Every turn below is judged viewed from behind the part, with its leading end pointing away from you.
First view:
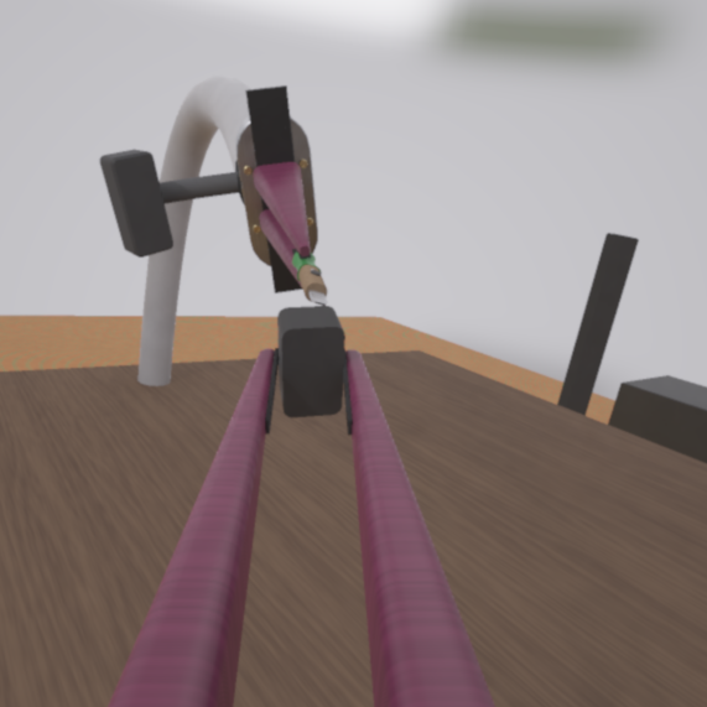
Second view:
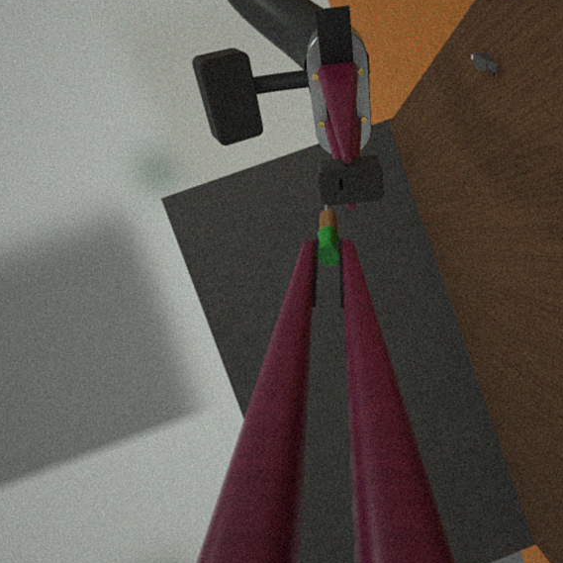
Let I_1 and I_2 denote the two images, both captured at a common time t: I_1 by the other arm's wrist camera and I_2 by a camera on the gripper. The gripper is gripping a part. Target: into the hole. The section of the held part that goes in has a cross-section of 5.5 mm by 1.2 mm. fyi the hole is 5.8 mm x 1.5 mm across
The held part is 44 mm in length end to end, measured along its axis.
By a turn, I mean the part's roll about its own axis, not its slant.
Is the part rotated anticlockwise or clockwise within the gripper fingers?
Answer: anticlockwise
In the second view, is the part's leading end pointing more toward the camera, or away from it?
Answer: away
